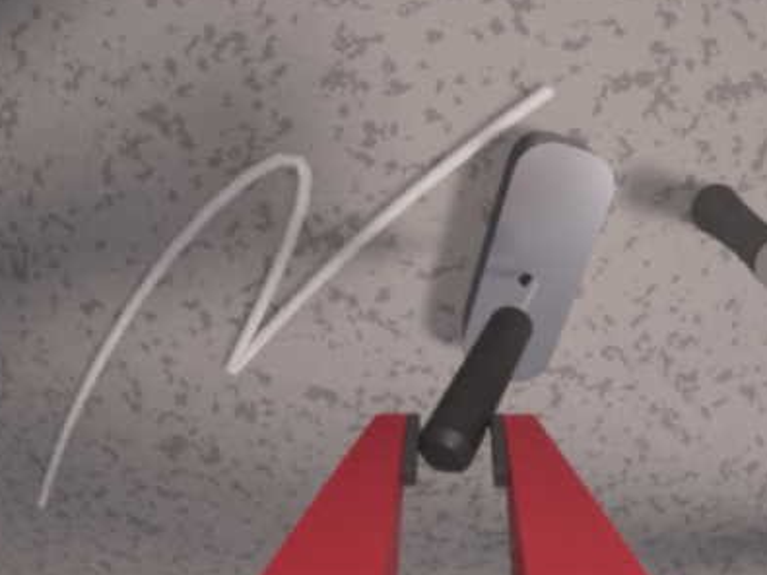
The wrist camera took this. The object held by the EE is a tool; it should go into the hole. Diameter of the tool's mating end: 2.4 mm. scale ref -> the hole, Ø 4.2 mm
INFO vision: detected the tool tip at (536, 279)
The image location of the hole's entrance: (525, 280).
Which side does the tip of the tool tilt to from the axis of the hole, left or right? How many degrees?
right, 19°

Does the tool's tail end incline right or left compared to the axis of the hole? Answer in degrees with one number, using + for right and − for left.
-19

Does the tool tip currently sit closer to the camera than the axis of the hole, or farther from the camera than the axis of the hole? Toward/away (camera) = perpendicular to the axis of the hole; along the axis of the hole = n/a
closer
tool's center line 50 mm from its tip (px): (484, 375)
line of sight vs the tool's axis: 27°
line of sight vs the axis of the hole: 25°
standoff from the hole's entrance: 3.5 mm
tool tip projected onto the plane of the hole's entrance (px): (534, 274)
